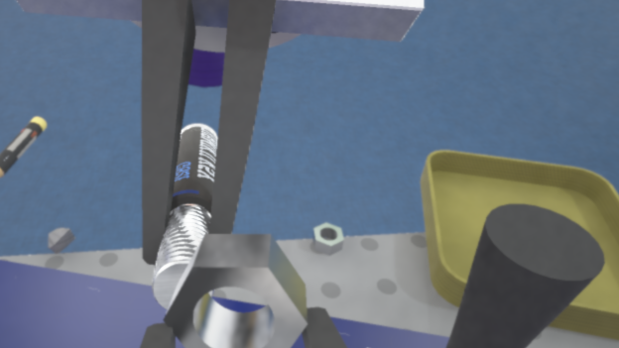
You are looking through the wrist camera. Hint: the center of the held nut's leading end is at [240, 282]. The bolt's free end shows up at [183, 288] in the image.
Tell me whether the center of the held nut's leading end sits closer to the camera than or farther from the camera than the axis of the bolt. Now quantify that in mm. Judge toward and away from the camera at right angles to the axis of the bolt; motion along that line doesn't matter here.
4 mm closer
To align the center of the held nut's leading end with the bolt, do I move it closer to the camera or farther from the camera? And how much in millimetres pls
4 mm farther
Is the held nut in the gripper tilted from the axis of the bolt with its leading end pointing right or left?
Right
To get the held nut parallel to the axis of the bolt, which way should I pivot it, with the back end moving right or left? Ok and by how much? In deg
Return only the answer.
9.9 deg right
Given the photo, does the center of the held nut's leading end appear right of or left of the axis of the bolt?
Right
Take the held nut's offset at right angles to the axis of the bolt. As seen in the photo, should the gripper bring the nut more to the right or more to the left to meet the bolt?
It should bring it more to the left.
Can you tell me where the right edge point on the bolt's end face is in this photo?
[214, 288]
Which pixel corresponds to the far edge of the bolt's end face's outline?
[184, 315]
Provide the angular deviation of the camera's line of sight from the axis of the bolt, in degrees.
34.3
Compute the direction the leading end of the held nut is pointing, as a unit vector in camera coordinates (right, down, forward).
[0.10, -0.33, 0.94]
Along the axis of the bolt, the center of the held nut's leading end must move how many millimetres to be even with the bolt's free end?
4 mm
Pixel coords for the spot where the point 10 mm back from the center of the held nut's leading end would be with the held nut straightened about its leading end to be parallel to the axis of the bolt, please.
[245, 320]
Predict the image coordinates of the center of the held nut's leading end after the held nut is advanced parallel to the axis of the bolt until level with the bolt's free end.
[239, 268]
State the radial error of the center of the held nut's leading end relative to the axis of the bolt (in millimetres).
11
